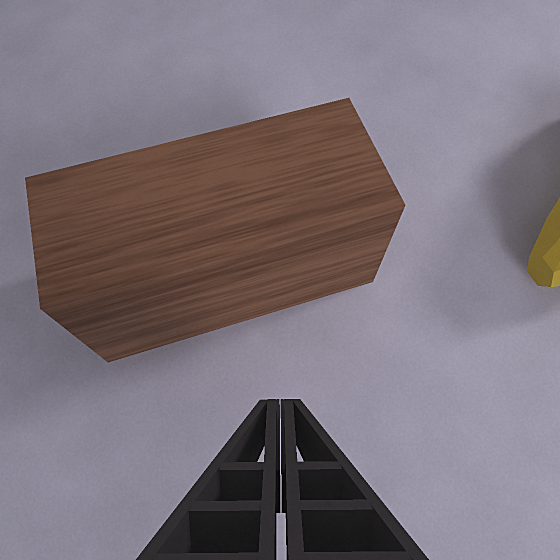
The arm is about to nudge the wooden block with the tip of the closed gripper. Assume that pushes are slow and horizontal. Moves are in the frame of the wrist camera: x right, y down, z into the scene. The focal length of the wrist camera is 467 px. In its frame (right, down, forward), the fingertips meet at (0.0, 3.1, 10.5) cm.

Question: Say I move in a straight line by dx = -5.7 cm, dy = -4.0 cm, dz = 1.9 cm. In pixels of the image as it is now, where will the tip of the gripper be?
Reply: (67, 246)

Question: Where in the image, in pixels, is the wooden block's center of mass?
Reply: (222, 236)

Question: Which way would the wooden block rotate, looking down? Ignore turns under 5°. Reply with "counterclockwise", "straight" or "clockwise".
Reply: clockwise

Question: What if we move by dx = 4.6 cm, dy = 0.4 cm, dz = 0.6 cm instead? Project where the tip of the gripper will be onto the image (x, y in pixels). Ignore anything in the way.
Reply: (473, 426)

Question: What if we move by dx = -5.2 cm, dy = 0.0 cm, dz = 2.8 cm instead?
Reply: (98, 387)

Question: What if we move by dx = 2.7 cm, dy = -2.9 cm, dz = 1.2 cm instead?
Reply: (388, 289)

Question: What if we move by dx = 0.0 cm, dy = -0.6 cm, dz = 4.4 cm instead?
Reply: (280, 357)

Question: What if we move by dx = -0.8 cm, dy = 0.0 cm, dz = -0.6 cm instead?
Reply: (240, 426)

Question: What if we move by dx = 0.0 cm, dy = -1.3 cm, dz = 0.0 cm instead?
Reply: (280, 359)

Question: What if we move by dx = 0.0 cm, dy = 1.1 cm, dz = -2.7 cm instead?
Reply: (277, 528)
